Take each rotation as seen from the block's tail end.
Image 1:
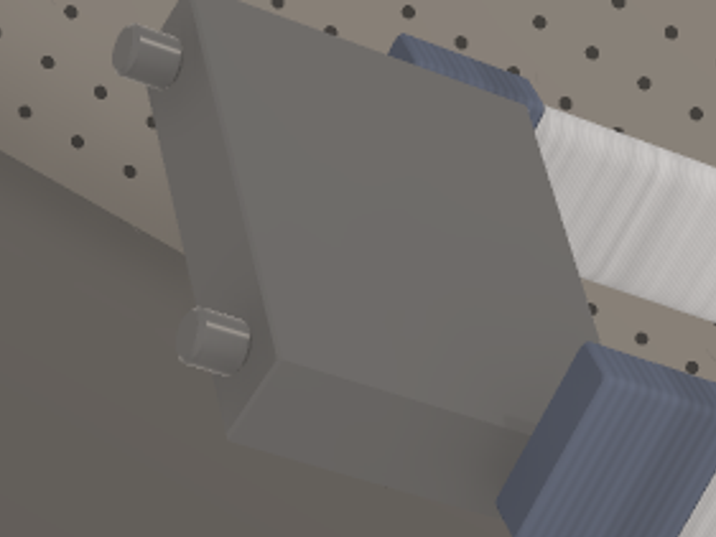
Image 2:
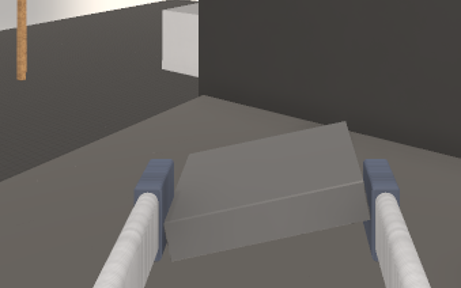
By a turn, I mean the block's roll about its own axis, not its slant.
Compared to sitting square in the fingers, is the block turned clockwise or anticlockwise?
Anticlockwise
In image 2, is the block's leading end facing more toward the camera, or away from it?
Away
